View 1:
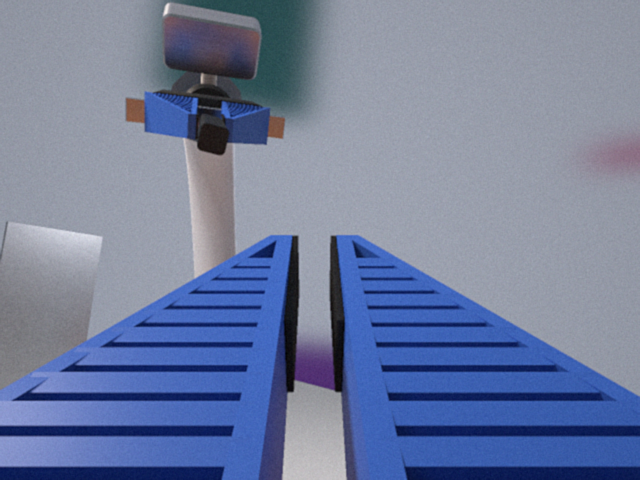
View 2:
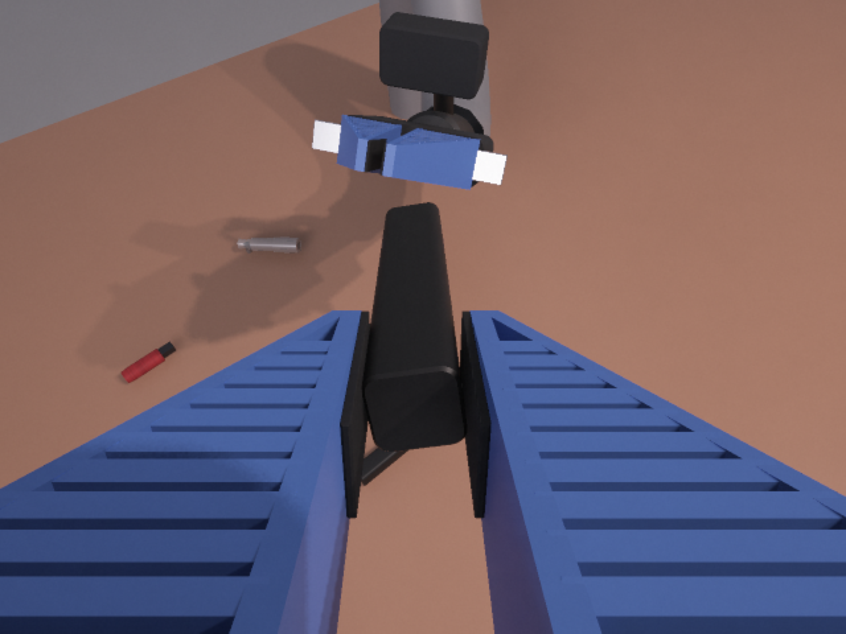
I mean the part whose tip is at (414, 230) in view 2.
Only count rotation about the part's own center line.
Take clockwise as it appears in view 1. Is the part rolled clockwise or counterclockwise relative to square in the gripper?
Clockwise

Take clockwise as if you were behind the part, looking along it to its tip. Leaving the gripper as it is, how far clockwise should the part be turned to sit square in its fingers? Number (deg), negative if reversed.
8.9

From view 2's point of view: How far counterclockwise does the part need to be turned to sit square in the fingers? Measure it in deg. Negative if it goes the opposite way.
-8.9
